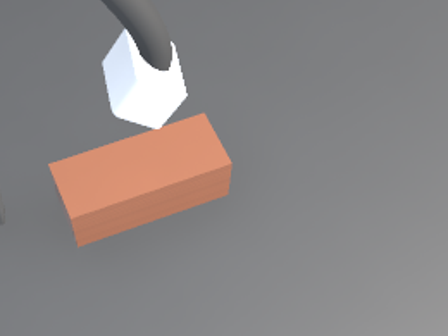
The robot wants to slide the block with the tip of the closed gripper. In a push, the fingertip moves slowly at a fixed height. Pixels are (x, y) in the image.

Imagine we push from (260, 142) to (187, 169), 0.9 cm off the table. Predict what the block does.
It slides along with almost no turn.
